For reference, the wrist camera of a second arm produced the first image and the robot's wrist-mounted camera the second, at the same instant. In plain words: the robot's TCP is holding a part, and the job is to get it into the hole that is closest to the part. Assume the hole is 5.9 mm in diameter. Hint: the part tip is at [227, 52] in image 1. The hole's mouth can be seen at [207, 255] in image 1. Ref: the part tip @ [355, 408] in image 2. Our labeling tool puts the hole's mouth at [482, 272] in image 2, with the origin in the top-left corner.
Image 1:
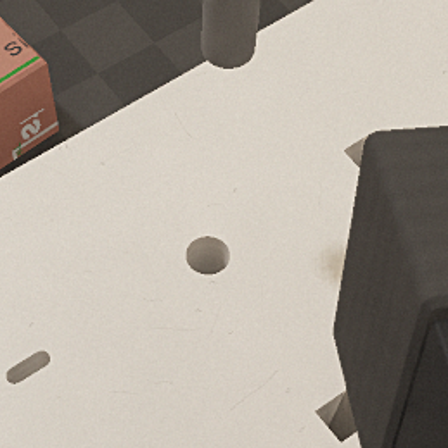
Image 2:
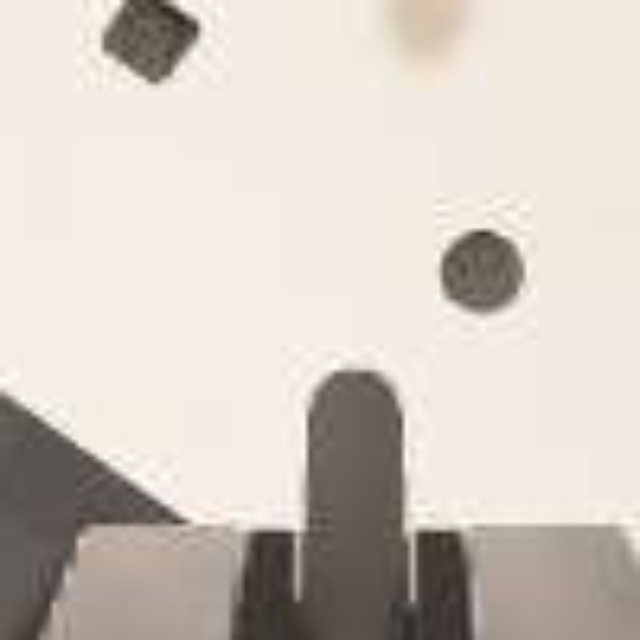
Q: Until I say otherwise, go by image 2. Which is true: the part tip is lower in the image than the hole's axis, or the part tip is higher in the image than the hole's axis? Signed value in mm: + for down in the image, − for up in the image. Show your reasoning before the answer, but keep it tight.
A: Leading end at [355, 408], hole at [482, 272]
Gap along the axis ≈ 27.2 mm
Pushed straight in, it lands at [367, 292]
Its miss has a component of 21.1 px down in the image
Scale that way ≈ 14.19 px/mm
Offset = 21.1 / 14.19 = 1.5 mm
Answer: 1.5
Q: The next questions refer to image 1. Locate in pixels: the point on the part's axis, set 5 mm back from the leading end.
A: [230, 15]
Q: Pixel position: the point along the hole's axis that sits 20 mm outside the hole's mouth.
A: [215, 158]
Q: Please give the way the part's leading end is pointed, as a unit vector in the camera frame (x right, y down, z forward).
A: [0.02, 0.33, 0.94]
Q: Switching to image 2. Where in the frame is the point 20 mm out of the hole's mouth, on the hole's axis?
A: [484, 353]
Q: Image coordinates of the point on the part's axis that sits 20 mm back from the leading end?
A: [355, 517]
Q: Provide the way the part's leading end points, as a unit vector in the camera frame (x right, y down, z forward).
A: [0.00, -0.18, 0.98]
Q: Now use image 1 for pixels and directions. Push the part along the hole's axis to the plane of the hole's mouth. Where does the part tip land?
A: [215, 204]
